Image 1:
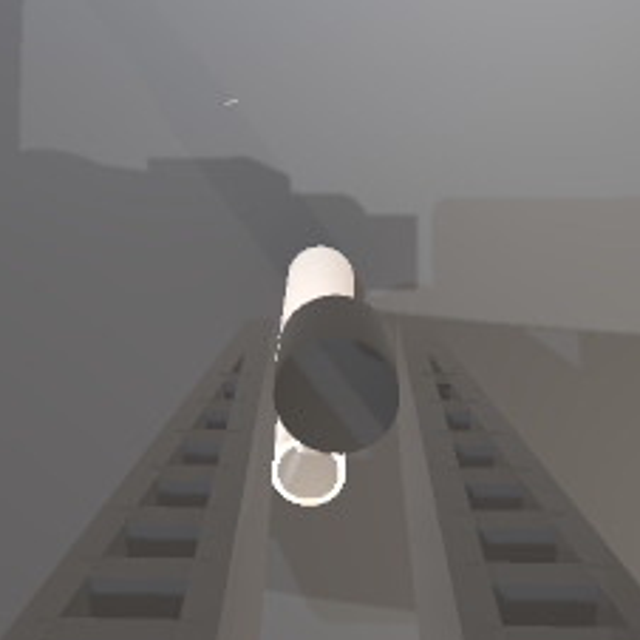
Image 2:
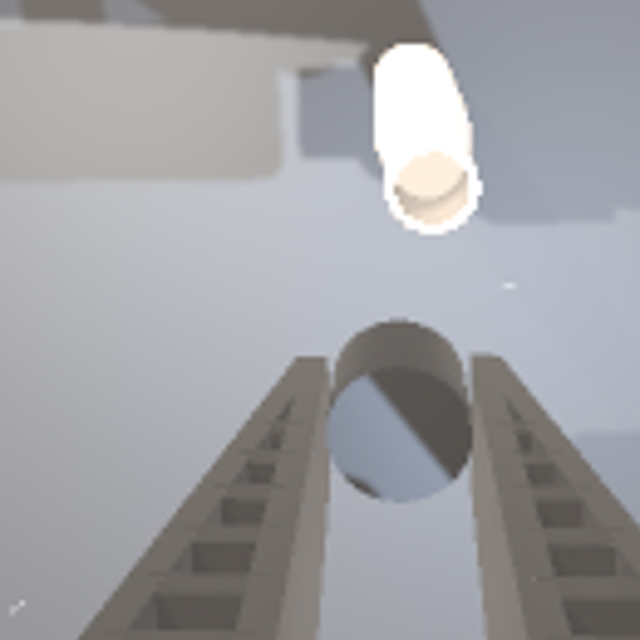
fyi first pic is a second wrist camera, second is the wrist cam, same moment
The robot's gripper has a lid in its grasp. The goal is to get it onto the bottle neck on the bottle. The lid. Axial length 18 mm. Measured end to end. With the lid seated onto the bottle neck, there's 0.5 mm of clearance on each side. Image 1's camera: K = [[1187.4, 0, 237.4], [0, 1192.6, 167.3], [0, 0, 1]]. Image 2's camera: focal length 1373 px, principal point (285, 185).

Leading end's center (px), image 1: (335, 348)
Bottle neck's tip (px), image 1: (307, 471)
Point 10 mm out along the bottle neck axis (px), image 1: (305, 501)
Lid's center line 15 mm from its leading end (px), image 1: (336, 387)
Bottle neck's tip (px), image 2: (432, 188)
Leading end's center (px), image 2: (398, 382)
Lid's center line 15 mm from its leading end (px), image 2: (399, 425)
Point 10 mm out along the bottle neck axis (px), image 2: (435, 205)
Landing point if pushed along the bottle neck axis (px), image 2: (397, 362)
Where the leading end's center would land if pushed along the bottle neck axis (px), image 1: (336, 330)
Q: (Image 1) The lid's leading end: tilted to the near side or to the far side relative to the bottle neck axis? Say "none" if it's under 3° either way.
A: none
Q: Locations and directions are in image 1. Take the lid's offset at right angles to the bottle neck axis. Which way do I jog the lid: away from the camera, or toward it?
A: away
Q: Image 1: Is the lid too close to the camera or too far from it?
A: Too close
